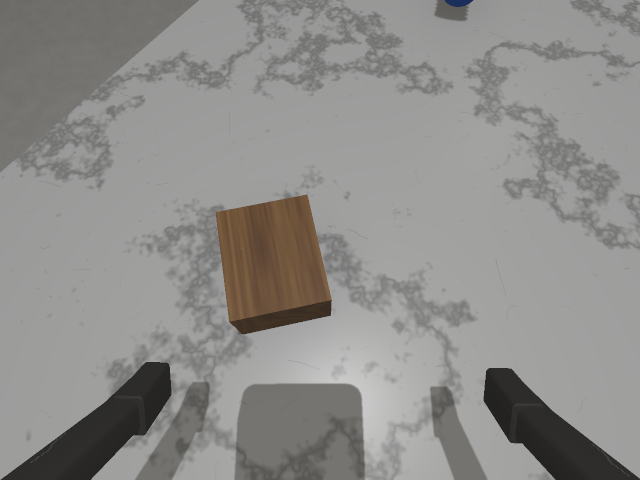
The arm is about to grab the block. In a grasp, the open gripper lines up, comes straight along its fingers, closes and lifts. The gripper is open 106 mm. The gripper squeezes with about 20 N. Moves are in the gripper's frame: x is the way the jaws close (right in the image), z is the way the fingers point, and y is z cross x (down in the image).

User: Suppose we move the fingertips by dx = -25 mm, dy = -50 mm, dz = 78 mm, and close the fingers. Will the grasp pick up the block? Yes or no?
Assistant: No

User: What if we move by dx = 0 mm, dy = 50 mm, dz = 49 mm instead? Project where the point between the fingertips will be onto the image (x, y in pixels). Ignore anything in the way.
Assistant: [326, 420]

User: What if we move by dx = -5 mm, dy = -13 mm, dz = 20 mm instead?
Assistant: [314, 321]
